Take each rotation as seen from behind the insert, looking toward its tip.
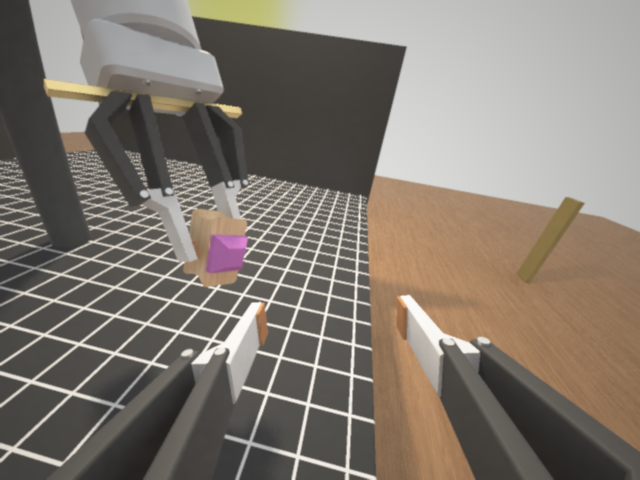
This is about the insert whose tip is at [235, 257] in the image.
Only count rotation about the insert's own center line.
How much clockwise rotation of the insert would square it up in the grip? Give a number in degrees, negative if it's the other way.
17
